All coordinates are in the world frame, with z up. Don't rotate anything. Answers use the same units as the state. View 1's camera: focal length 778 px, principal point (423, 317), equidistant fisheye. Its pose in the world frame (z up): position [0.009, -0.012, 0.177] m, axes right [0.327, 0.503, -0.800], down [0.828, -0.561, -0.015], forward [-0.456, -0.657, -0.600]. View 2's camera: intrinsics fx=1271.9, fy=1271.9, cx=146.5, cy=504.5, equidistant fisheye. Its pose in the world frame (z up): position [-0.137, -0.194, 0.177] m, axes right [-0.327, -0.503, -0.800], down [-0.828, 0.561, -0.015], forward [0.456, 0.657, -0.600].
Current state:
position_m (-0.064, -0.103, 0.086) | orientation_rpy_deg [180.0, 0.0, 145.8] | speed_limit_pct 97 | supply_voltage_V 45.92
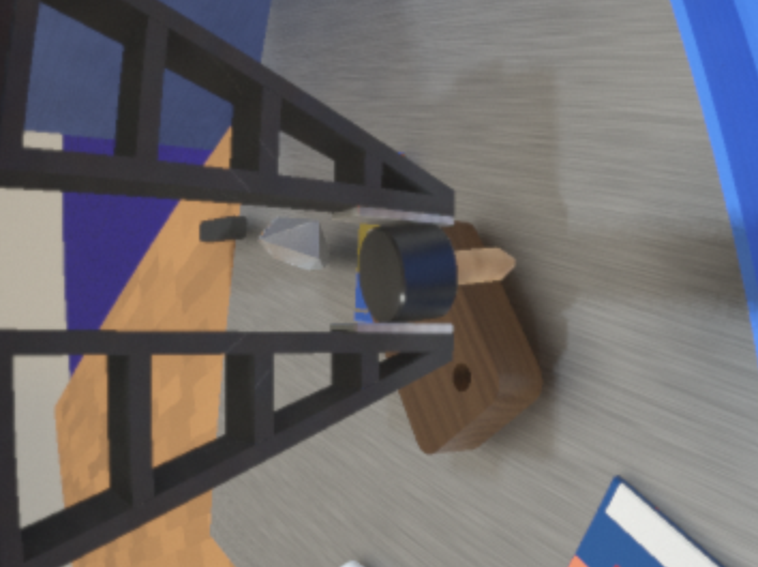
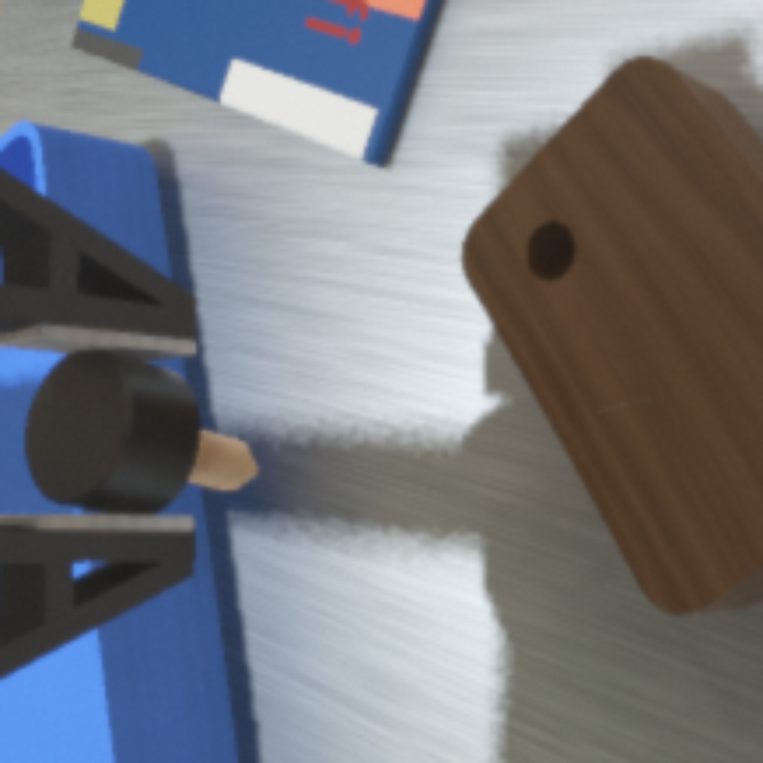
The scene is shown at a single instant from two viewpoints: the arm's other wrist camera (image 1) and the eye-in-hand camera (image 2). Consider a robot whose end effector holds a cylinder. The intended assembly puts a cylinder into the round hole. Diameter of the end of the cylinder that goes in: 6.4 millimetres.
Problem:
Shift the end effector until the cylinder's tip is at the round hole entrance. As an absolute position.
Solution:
(-0.062, -0.146, 0.070)
